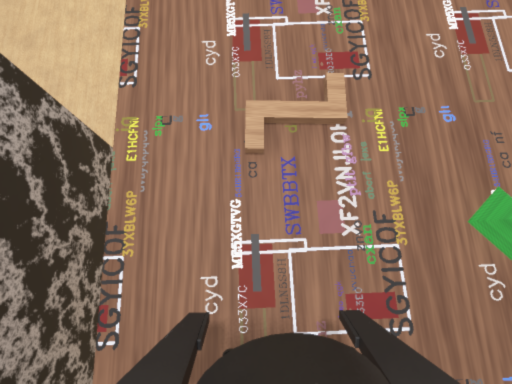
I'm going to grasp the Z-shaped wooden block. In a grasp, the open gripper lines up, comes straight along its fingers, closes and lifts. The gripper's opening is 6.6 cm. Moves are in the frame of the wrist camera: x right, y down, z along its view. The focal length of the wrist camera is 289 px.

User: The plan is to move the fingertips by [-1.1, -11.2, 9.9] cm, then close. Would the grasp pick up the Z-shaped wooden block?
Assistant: Yes

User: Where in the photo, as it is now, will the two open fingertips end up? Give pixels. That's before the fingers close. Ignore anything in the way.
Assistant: [215, 134] and [292, 133]

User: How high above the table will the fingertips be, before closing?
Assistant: 0.8 cm

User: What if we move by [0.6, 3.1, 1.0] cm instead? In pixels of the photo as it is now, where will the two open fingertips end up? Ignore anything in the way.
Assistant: [222, 363] and [343, 361]

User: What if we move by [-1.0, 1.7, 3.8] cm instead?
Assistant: [203, 317] and [306, 315]

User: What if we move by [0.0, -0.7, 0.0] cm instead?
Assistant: [210, 301] and [339, 300]
